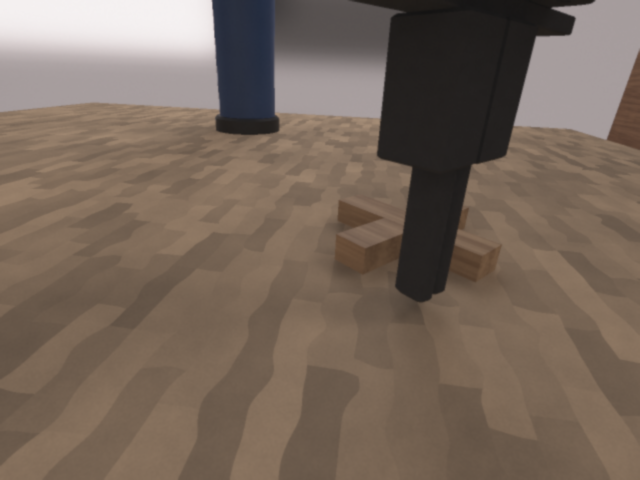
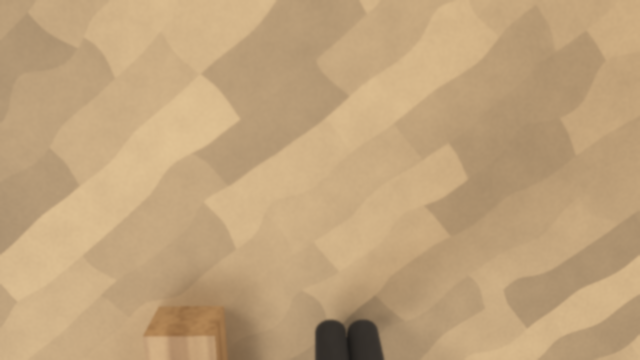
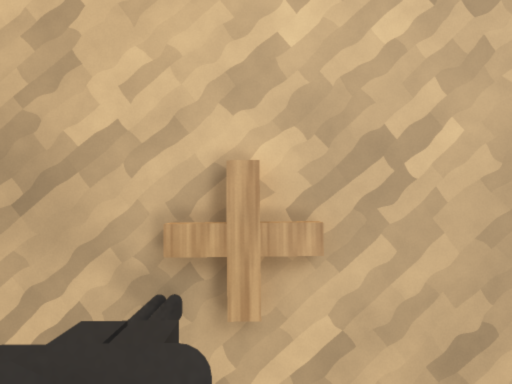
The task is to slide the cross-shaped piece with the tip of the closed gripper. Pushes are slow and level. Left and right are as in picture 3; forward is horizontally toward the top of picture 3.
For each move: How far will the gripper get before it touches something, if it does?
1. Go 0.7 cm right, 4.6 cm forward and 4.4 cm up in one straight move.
All the way
